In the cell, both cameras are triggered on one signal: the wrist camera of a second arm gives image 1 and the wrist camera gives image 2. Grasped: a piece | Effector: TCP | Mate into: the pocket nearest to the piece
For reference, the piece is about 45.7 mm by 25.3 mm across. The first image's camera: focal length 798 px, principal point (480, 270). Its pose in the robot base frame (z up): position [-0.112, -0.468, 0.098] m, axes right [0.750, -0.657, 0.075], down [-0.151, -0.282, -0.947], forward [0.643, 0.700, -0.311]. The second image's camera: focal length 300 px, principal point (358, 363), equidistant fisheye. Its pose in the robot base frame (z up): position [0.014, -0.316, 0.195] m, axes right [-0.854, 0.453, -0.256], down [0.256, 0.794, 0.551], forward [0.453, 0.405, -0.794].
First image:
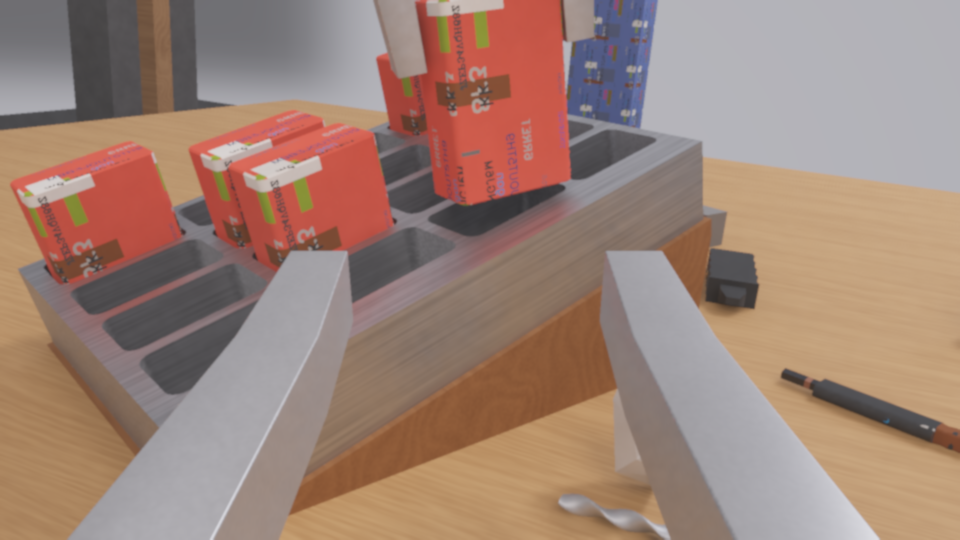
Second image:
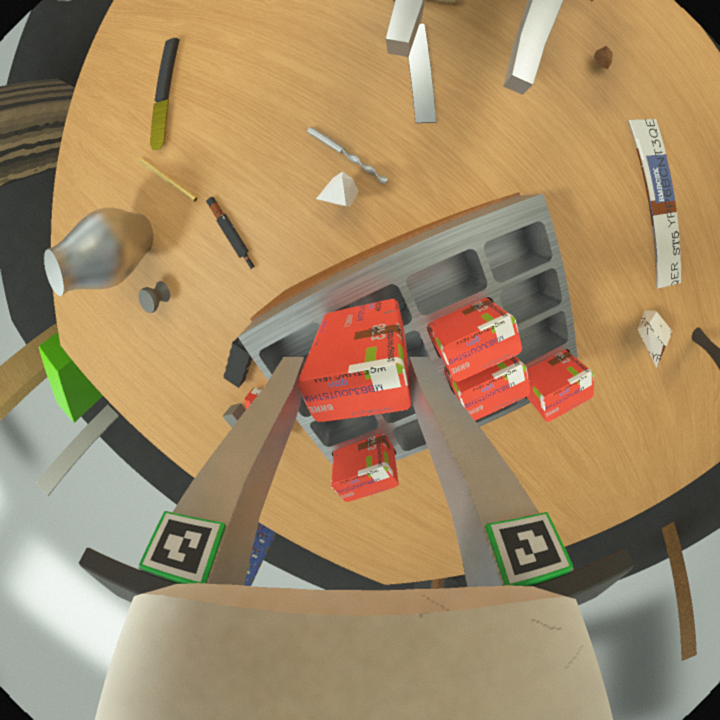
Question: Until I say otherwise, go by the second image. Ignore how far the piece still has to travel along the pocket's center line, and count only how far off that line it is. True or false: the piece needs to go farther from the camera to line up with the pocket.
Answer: False
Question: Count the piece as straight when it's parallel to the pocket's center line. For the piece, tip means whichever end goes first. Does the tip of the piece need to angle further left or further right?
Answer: Further left
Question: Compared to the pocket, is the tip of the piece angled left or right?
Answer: Right.
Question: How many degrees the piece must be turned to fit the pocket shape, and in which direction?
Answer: 12° counterclockwise
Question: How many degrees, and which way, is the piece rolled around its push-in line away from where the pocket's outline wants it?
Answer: 12° clockwise.
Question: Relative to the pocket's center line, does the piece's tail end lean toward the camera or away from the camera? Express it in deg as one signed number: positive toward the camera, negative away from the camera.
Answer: -7
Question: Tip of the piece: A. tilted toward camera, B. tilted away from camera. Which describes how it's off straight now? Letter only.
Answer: A
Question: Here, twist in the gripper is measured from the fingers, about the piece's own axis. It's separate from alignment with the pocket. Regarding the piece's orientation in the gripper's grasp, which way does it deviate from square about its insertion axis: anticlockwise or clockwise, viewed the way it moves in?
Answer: Anticlockwise
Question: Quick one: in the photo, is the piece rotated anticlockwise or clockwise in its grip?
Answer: It's rotated anticlockwise in its grip.
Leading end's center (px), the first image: (503, 186)
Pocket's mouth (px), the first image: (497, 202)
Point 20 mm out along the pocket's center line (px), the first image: (489, 151)
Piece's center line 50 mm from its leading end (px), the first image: (490, 45)
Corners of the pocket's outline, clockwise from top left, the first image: (421, 219), (518, 171), (571, 186), (473, 239)
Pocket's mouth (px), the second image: (369, 318)
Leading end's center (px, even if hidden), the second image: (364, 324)
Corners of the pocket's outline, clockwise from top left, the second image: (324, 316), (395, 281), (414, 321), (345, 353)
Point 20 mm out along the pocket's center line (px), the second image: (371, 329)
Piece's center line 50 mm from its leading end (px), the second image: (357, 372)
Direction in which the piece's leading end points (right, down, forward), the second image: [0.08, -0.56, 0.82]
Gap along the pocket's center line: 0.49 cm
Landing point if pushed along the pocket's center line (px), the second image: (364, 321)
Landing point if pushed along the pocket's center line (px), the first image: (504, 198)
